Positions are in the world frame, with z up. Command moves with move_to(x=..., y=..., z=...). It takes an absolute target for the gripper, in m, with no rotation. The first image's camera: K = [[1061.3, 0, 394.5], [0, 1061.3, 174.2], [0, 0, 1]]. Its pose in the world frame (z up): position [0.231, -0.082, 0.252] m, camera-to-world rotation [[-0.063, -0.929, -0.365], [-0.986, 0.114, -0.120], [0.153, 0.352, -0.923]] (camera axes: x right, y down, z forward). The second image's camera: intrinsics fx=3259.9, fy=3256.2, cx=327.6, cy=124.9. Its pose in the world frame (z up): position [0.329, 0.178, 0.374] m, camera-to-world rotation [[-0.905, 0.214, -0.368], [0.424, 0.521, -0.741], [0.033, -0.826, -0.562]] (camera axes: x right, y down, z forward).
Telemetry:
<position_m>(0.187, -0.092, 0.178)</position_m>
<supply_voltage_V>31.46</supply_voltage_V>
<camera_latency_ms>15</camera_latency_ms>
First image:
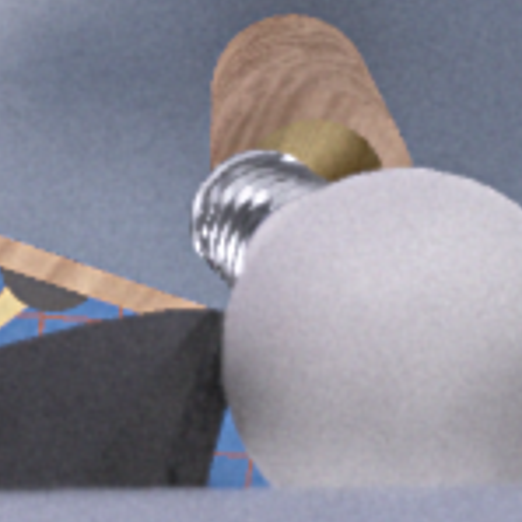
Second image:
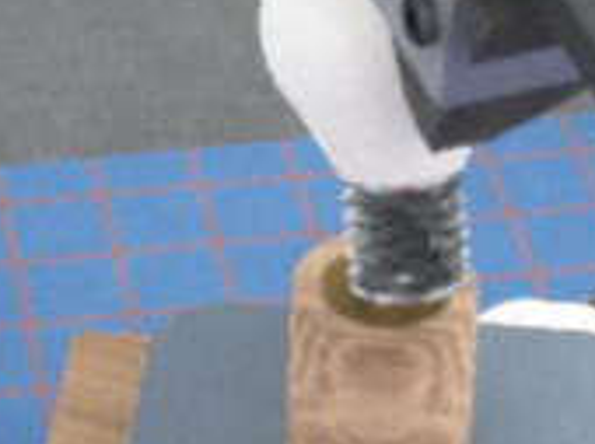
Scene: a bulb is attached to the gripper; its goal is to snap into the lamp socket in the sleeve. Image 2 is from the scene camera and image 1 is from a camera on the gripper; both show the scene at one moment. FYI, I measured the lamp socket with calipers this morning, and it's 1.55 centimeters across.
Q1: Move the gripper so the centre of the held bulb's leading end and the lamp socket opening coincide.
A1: move_to(x=0.187, y=-0.098, z=0.174)
